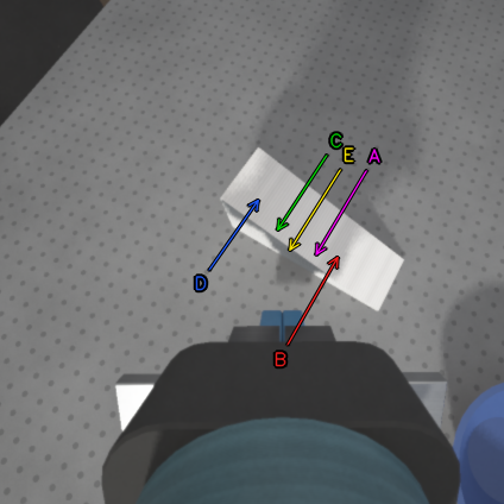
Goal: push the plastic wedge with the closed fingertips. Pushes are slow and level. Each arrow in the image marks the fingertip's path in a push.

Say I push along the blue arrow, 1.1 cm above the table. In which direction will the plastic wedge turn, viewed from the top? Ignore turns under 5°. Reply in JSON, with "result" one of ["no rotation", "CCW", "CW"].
{"result": "CW"}
